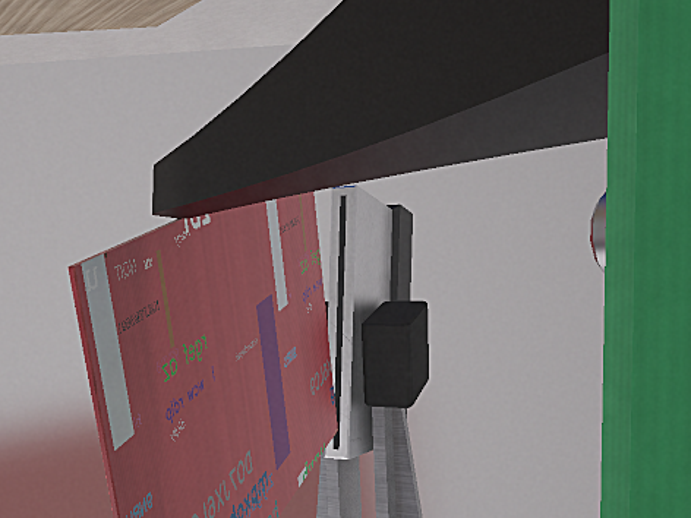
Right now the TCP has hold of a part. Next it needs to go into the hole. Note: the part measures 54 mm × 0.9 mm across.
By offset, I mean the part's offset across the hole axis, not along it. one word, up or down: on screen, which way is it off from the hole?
up

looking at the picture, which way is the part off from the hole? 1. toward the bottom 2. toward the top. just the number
2

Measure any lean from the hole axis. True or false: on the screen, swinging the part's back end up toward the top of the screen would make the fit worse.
False

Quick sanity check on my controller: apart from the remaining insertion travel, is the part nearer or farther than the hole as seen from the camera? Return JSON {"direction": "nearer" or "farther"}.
{"direction": "nearer"}

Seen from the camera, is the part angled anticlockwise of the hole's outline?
Yes

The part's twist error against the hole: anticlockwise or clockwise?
The twist error is anticlockwise.

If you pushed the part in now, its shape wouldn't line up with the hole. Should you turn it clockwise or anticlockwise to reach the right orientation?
Turn it clockwise.
